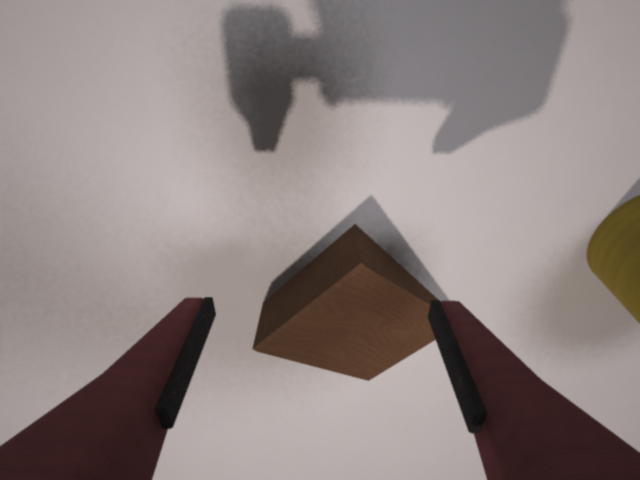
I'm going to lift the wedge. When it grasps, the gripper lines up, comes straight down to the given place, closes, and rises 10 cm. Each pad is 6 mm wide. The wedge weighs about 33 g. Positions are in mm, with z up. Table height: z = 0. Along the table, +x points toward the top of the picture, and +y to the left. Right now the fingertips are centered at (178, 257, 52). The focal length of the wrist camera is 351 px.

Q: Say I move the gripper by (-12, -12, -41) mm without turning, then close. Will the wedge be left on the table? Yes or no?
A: Yes
